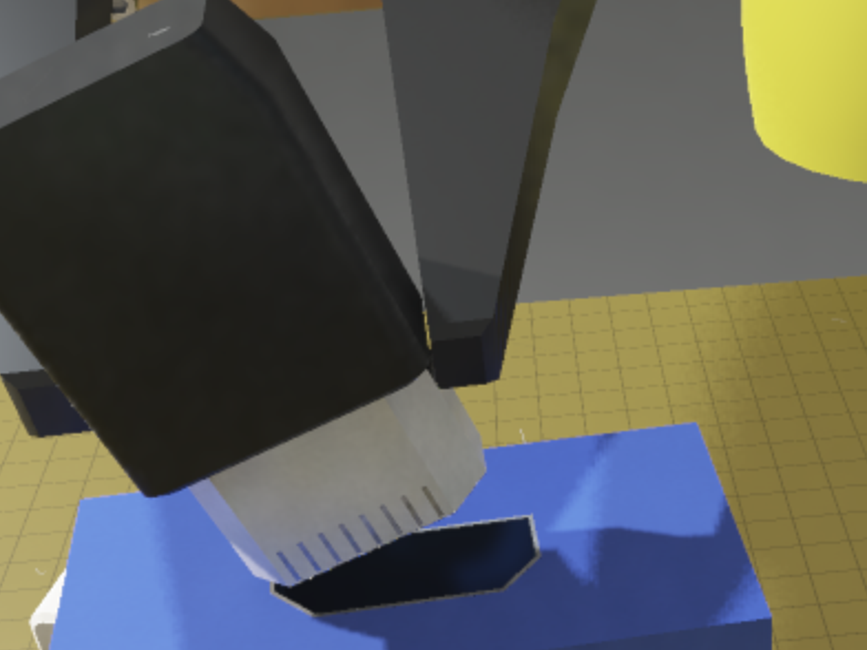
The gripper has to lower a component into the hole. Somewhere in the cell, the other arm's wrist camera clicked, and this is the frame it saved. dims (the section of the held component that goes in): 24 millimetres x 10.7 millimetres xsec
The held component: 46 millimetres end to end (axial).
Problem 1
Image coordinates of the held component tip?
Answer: [370, 519]
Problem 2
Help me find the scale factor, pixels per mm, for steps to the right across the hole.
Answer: 10.7
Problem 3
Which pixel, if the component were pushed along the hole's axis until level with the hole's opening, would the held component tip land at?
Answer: [379, 564]
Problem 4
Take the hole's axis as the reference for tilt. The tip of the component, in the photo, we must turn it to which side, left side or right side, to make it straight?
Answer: left
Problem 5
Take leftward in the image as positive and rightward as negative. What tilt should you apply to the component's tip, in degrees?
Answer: 19.7°
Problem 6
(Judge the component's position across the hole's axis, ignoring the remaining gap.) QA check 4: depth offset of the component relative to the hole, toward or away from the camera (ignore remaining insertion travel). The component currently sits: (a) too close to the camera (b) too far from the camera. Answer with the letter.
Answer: b
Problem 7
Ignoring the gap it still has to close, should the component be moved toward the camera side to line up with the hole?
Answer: Yes
